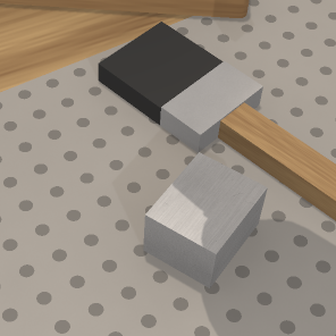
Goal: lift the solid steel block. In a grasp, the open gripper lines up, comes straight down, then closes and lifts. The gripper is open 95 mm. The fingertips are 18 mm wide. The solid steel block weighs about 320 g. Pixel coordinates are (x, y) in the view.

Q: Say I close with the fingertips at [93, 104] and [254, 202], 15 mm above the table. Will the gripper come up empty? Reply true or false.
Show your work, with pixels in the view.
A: Way in: a finger hits the solid steel block at [247, 198].
Answer: true
